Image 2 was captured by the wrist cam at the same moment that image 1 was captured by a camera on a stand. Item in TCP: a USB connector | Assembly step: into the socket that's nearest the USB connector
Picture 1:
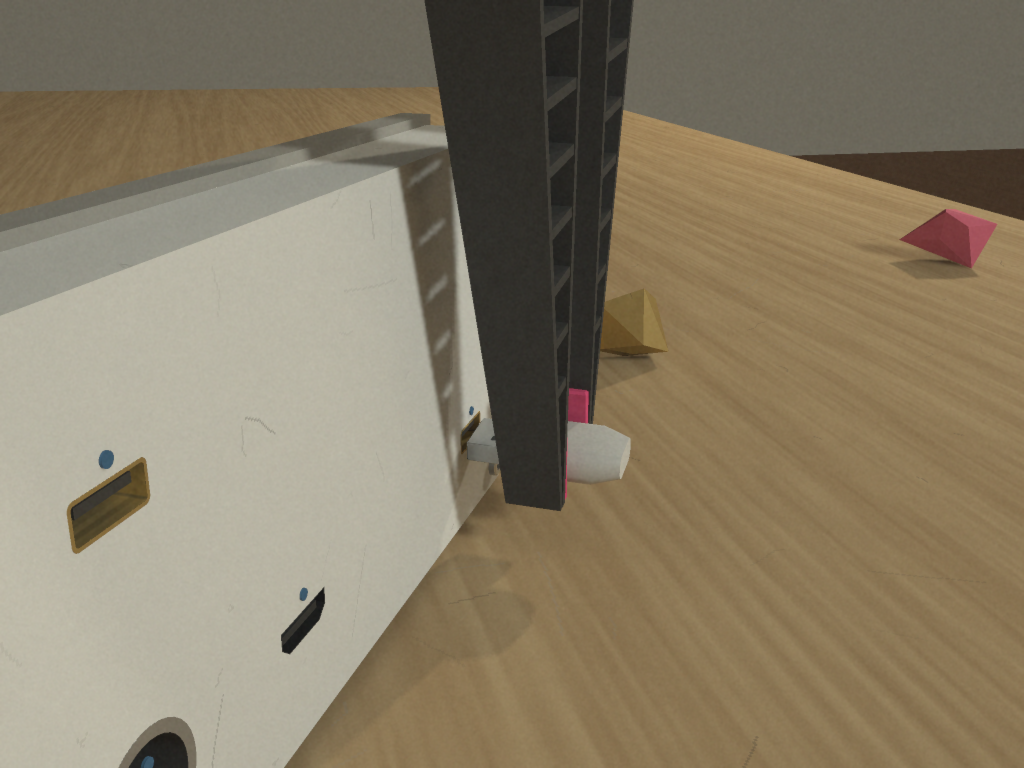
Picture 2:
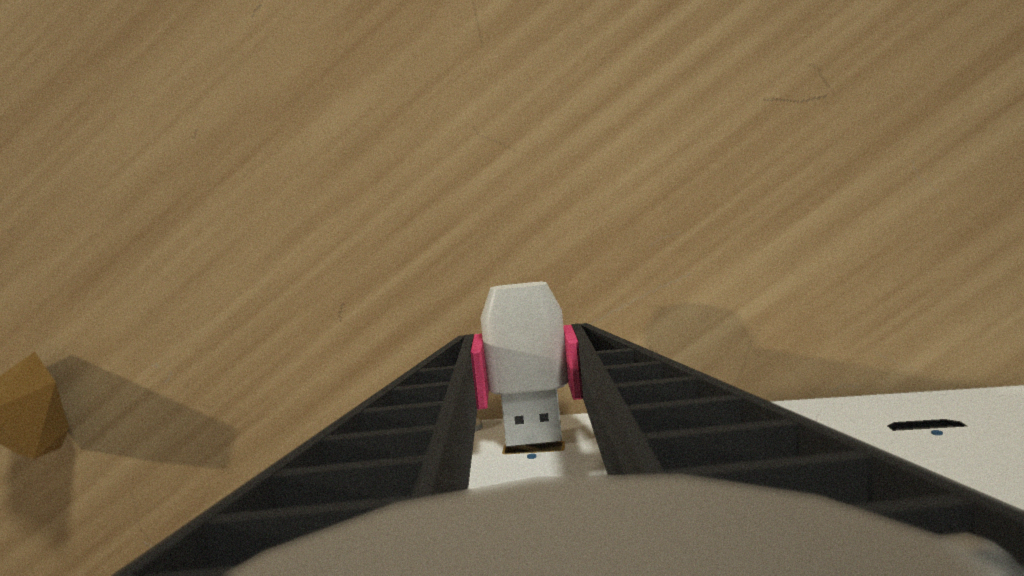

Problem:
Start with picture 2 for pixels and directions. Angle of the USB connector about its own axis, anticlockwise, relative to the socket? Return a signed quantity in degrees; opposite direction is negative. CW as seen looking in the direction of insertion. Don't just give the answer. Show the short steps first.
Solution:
Across its tip, its midline runs from [506, 443] to [561, 437]
Matched to the socket, that would run from [506, 442] to [561, 439]
So it's rolled about 6° anticlockwise
Answer: +6
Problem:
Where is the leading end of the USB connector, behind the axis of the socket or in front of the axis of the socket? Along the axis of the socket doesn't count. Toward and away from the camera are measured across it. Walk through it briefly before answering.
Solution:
Picture 2: tip at [533, 440], socket at [533, 447]
Picture 1: tip at [475, 438], socket at [470, 432]
Let g be the gap along the axis, d the offset away from picture 2's camera, and s the offset to the right in picture 2
s ≈ 0.2 mm
In picture 2 it looks 1.5 mm out along the axis: 0.93 g + 0.36 d = 1.5
In picture 1 it looks 1.2 mm across the axis (down is positive): 0.86 d + 0.51 s = 1.2
Solving: g = 1.1 mm, d = 1.3 mm
Answer: behind
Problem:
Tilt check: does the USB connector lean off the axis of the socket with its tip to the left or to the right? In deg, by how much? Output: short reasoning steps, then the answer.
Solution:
Tip at [533, 440]
30 mm back along its center line: [520, 304]
If it were straight, that would be at [520, 304]
The difference has a component of 0.0 px to the right
At about 4.77 px/mm, that's 0.0 / 4.77 = 0.0 mm
Its tail end leans asin(0.0 / 30) = 0° that way
Answer: 0°
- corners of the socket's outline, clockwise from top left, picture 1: [479, 412], [479, 432], [461, 452], [461, 432]
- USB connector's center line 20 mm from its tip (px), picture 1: [562, 449]
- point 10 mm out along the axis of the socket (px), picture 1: [513, 437]
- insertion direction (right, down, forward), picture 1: [-0.96, -0.11, 0.27]
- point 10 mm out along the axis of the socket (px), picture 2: [529, 402]
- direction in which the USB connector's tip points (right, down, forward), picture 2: [0.10, 0.98, 0.14]
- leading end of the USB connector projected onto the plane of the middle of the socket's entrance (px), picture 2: [534, 445]
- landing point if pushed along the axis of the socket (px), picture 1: [470, 437]
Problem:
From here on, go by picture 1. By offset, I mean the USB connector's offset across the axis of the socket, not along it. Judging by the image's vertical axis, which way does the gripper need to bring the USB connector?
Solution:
Up
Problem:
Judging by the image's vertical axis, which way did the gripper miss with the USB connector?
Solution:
Down
